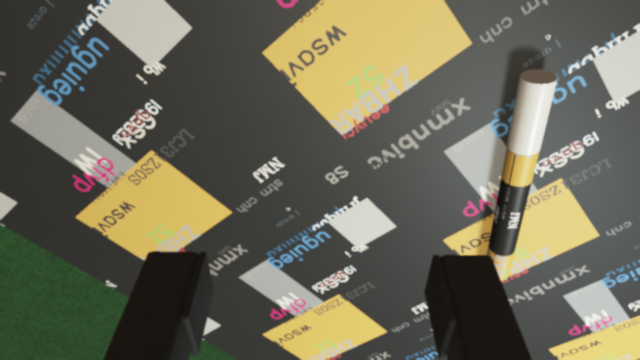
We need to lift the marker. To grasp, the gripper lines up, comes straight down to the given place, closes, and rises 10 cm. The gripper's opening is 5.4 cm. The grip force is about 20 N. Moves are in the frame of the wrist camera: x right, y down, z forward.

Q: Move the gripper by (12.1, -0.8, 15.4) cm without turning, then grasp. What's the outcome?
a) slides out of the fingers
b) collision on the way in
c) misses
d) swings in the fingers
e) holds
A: e

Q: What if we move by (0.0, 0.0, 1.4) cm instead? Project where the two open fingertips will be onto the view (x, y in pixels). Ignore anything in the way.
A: (222, 261) and (416, 263)

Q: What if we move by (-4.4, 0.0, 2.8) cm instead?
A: (90, 252) and (264, 254)

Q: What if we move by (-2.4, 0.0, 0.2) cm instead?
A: (118, 269) and (331, 271)

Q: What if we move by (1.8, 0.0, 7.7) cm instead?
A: (298, 233) and (427, 235)

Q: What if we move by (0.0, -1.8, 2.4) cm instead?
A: (229, 196) and (409, 198)

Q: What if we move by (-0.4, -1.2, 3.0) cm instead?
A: (222, 212) and (393, 214)
